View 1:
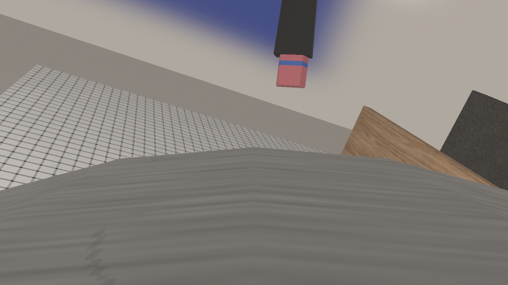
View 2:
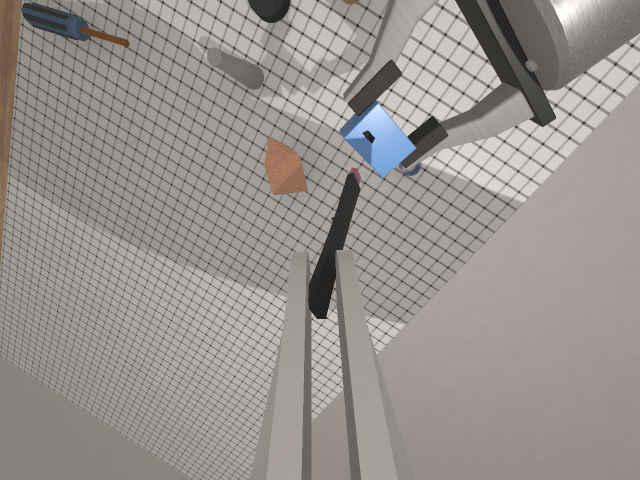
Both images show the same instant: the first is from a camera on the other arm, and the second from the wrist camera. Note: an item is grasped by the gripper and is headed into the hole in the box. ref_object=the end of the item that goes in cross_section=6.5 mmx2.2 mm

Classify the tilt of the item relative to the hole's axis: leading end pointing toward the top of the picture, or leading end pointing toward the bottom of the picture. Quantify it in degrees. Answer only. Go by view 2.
up, 9°
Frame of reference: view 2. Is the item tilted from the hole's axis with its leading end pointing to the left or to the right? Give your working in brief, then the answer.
Leading end at [356, 173]
50 mm back along its center line: [329, 261]
If it were straight, that would be at [390, 245]
The difference has a component of 56.4 px to the left
At about 3.56 px/mm, that's 56.4 / 3.56 = 15.8 mm
Its rear end leans asin(15.8 / 50) = 18° that way, so its leading end points to the right
Answer: right
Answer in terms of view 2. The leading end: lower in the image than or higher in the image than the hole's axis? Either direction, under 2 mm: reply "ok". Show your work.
Leading end at [356, 173], hole at [369, 136]
Gap along the axis ≈ 23.5 mm
Pushed straight in, it lands at [347, 155]
Its miss has a component of 18.4 px toward the bottom of the picture
Scale that way ≈ 2.11 px/mm
Offset = 18.4 / 2.11 = 8.7 mm
Answer: lower
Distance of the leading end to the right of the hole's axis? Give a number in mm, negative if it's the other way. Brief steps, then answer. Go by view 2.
Leading end at [356, 173], hole at [369, 136]
Gap along the axis ≈ 23.5 mm
Pushed straight in, it lands at [347, 155]
Its miss has a component of 19.6 px to the left
Scale that way ≈ 2.06 px/mm
Offset = 19.6 / 2.06 = 9.5 mm
Answer: -9.5
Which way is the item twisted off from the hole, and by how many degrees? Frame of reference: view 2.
Clockwise, 20°
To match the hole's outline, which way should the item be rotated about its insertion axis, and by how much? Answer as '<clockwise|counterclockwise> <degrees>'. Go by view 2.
counterclockwise 20
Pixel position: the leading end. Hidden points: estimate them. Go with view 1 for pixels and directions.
[289, 86]
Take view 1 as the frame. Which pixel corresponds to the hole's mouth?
[287, 212]
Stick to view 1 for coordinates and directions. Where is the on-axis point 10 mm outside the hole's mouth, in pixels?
[288, 164]
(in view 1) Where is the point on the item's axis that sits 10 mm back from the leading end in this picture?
[294, 41]
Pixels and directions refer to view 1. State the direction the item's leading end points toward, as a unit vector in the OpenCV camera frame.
[-0.12, 0.99, -0.07]
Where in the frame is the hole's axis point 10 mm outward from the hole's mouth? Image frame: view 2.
[374, 142]
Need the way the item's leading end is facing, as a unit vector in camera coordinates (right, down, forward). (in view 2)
[0.27, -0.67, 0.69]
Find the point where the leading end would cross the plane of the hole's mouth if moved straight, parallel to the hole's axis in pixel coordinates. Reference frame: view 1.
[287, 188]
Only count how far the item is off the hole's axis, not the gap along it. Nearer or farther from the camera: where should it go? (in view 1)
nearer
